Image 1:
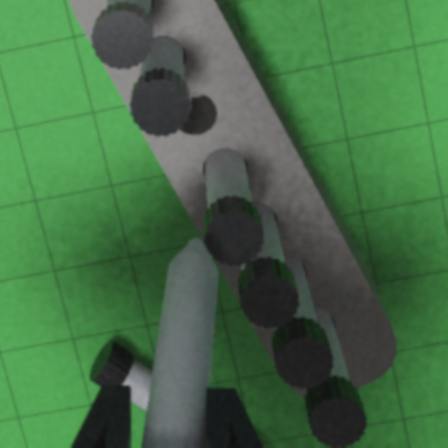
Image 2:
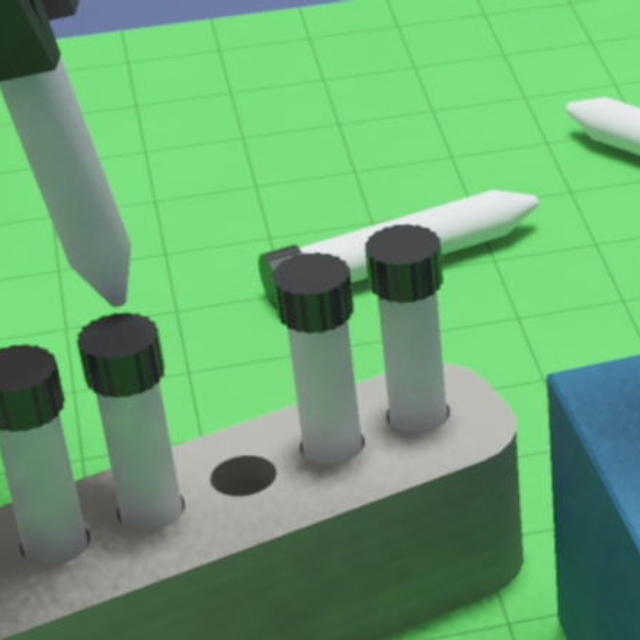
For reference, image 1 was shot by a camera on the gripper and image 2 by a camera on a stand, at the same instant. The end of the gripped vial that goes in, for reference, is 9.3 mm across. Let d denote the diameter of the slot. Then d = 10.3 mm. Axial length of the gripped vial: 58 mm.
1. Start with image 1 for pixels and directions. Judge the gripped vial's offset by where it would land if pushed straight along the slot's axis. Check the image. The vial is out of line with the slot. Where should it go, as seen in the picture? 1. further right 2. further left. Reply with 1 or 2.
1

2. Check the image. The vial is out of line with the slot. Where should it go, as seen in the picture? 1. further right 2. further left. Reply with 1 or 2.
1

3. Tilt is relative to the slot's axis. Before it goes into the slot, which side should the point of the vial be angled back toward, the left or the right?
It should be angled back toward the left.

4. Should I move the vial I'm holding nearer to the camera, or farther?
I should move it nearer.

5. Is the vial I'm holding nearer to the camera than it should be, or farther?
It's farther than it should be.

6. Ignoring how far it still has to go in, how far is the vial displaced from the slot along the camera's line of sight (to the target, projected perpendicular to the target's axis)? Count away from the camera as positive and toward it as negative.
+14 mm

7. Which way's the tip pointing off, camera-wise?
Toward the camera.

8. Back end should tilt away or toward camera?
toward
